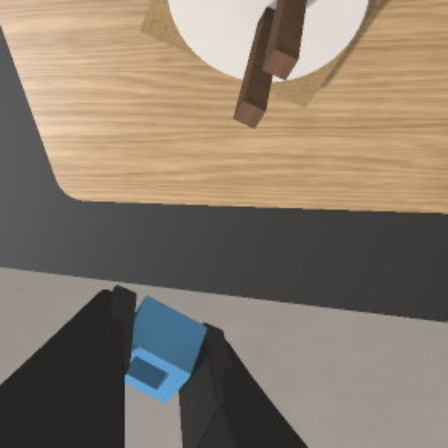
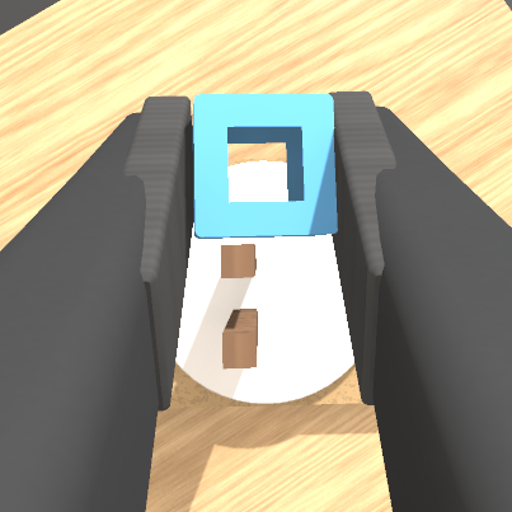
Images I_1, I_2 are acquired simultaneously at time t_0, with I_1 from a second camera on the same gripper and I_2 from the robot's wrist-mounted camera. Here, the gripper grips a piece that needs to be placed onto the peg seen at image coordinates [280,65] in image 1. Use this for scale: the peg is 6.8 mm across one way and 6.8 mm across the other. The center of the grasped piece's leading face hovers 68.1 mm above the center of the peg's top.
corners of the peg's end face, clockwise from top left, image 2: [222, 333], [255, 332], [256, 367], [222, 368]
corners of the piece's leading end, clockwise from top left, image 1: [146, 293], [208, 326], [182, 358], [125, 327]
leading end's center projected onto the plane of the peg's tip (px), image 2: [257, 206]
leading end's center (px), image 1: [165, 327]
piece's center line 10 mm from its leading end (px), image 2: [263, 165]
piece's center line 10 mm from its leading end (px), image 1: [149, 365]
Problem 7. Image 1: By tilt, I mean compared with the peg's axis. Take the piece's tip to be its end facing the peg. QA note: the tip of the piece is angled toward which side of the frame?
Right
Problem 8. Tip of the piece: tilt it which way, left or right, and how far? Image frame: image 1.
6° to the left
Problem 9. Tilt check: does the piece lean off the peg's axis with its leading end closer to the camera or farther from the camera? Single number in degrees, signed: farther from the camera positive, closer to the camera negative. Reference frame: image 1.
1
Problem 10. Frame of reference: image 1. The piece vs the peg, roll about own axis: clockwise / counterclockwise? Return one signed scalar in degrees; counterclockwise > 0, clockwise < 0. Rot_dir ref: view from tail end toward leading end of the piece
0
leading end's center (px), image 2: [254, 175]
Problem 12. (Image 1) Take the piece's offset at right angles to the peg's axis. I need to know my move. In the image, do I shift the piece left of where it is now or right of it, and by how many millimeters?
Right of it, 11.8 mm
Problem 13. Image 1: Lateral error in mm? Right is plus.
-11.8 mm
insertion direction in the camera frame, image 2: [0.00, 0.16, 0.99]
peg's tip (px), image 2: [239, 350]
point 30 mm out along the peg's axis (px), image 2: [233, 377]
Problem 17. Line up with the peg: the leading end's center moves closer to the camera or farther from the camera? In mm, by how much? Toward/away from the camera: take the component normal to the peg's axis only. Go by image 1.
closer, 26.7 mm
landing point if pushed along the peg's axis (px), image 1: [218, 136]
